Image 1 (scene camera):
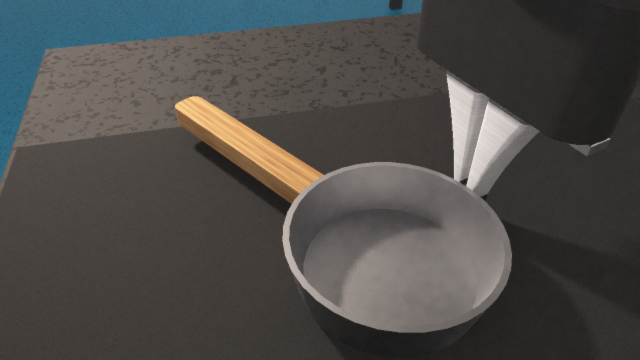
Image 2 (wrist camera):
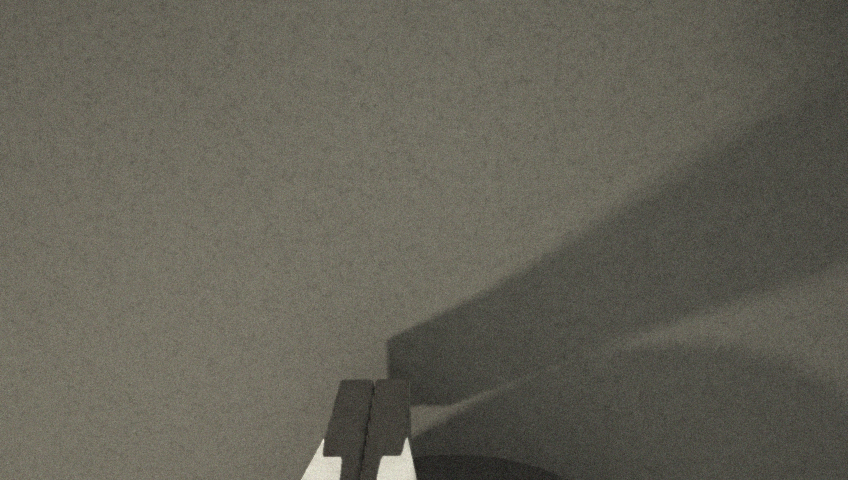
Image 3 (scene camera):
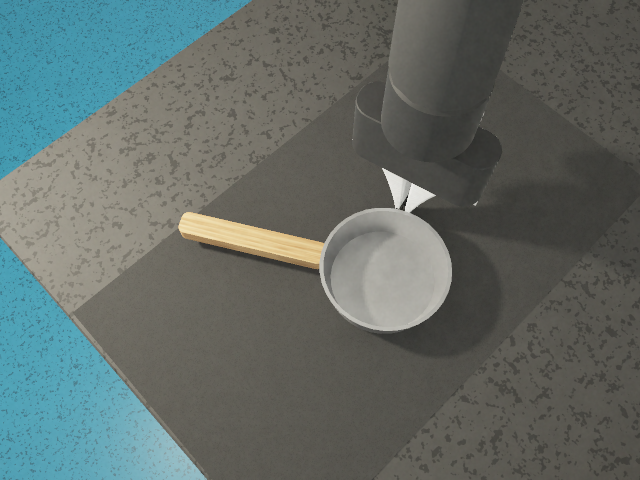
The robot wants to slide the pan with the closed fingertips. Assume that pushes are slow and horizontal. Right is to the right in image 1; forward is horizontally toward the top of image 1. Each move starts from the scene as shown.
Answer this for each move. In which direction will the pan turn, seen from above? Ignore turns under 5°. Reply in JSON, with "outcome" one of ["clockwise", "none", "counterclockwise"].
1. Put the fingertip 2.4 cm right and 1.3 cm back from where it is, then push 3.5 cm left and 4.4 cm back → {"outcome": "clockwise"}
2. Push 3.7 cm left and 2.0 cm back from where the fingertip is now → {"outcome": "none"}
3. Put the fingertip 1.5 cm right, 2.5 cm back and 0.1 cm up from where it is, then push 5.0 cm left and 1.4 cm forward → {"outcome": "counterclockwise"}
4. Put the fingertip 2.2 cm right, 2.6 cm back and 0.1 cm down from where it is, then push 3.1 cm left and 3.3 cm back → {"outcome": "clockwise"}
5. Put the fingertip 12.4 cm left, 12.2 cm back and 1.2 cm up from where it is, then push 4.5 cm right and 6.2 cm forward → {"outcome": "none"}
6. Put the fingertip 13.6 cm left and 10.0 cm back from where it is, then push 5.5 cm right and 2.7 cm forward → {"outcome": "counterclockwise"}
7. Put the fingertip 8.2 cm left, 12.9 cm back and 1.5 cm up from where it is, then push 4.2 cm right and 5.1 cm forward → {"outcome": "counterclockwise"}
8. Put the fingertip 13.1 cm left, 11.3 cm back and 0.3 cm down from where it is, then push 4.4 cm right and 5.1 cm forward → {"outcome": "none"}
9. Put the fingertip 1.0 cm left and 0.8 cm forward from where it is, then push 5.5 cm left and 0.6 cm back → {"outcome": "counterclockwise"}
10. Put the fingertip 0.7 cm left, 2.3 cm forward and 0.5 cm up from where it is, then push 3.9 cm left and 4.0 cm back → {"outcome": "none"}
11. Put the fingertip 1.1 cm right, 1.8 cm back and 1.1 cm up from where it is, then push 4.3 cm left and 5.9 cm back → {"outcome": "clockwise"}
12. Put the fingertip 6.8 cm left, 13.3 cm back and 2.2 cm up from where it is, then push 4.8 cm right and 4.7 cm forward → {"outcome": "counterclockwise"}
